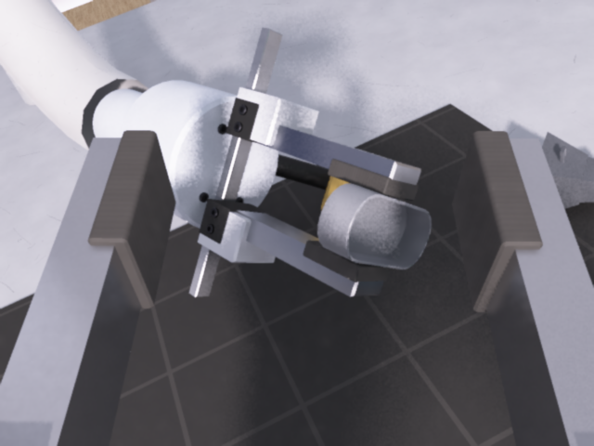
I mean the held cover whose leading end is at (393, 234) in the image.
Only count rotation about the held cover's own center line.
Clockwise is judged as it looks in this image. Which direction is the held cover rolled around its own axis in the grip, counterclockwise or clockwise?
Clockwise
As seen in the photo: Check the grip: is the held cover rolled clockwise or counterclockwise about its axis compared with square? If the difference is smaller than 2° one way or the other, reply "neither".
Clockwise
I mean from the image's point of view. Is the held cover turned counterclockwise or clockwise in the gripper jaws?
Clockwise
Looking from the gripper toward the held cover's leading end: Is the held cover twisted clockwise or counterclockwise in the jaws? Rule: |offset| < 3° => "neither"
Counterclockwise
